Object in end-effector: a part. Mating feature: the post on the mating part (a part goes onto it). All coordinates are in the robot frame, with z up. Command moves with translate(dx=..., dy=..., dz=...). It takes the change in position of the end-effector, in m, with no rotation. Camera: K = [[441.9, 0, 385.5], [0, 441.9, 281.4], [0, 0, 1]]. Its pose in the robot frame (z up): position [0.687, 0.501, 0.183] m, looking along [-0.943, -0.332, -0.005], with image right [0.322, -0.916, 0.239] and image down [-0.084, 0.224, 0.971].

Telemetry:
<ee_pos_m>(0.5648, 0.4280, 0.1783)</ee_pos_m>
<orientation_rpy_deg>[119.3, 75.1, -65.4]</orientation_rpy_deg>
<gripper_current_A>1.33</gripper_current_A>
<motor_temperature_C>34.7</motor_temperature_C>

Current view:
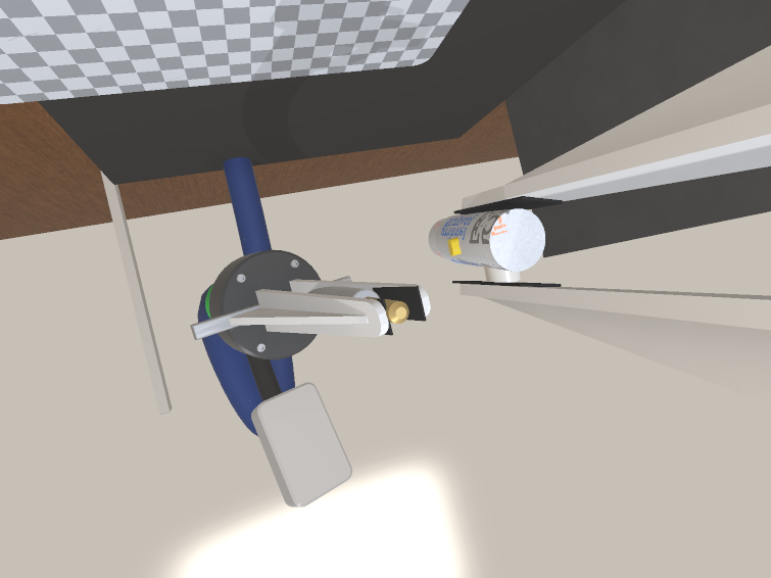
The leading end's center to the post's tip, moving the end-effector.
translate(dx=-0.0026, dy=0.0231, dz=0.0216)
